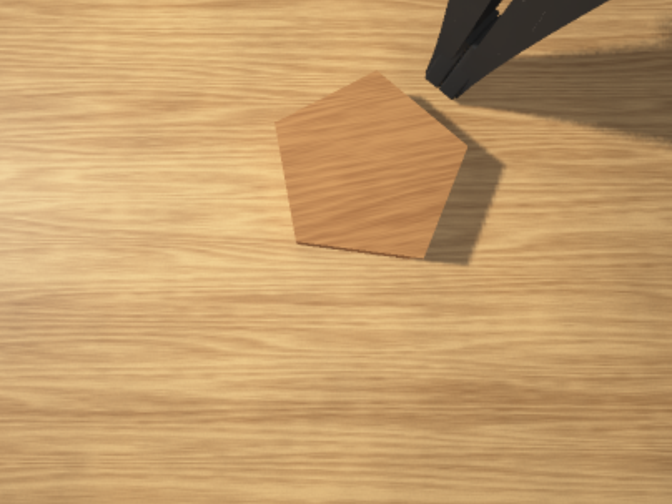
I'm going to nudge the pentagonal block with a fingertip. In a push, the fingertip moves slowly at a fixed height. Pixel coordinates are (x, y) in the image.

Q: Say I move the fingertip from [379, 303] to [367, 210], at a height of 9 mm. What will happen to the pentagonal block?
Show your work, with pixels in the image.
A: In the image, it goes mostly up.
The center of mass is at [363, 171].
The push's line passes through the center of mass.
Pushing up, through the center of mass, slides it with almost no turn.
Answer: It slides along with almost no turn.
